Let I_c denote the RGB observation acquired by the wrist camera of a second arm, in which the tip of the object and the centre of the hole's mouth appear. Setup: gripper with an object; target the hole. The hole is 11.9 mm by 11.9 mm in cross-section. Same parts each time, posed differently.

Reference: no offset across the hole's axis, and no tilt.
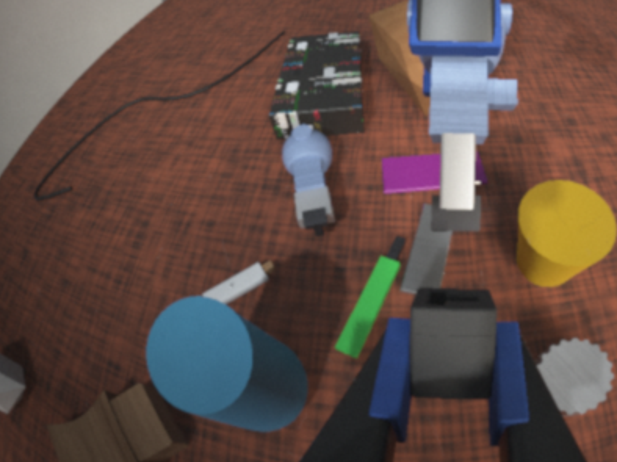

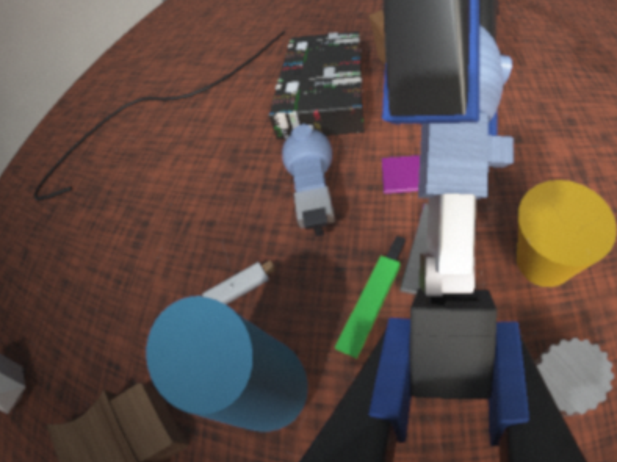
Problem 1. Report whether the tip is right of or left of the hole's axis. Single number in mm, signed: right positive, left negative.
-1.8
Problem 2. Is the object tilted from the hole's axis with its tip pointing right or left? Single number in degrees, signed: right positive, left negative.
0
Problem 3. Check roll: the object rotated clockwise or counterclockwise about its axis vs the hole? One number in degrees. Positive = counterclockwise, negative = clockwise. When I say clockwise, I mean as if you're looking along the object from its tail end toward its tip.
13
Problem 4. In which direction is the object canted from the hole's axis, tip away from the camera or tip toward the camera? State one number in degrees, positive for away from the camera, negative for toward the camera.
-5
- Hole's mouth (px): (453, 297)
